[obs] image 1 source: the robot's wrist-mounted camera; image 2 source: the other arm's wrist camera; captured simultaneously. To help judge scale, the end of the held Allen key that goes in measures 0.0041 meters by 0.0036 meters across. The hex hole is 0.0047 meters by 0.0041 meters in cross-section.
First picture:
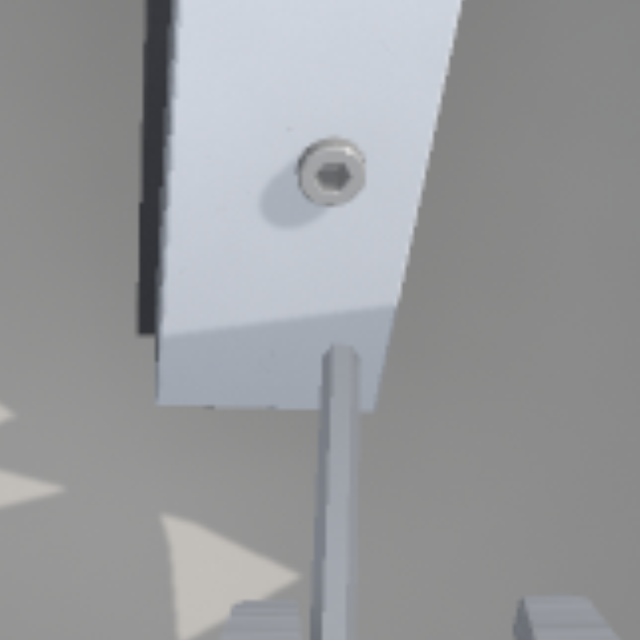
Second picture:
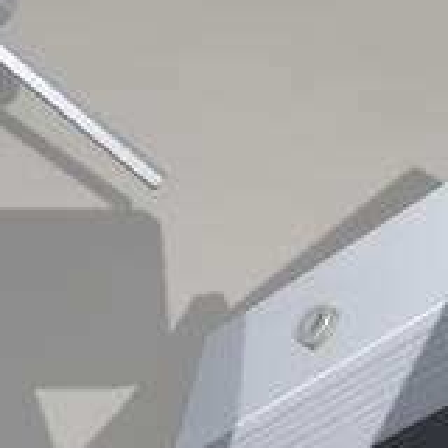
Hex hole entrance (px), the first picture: (332,178)
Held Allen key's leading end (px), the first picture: (341,356)
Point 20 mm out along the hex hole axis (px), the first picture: (348,269)
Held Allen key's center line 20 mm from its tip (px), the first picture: (337,487)
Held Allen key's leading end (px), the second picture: (161,182)
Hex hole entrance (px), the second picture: (313,323)
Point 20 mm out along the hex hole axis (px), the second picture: (233,267)
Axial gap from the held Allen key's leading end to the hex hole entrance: 40.9 mm
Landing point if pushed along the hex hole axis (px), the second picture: (328,302)
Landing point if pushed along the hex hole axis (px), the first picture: (310,152)

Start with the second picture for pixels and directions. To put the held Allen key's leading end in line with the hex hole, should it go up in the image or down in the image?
Down

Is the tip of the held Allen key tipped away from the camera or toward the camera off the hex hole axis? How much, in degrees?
5.6° toward

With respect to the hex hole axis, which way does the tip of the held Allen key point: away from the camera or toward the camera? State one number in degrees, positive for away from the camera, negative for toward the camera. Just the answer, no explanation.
-5.6

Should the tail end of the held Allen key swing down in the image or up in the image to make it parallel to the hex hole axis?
Down

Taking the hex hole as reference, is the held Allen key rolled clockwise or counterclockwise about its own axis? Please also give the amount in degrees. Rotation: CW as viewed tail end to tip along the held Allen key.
Unclear from this view: somewhere between 7.0° clockwise and 24.0° counterclockwise. I'd look again from closer, or from another side.
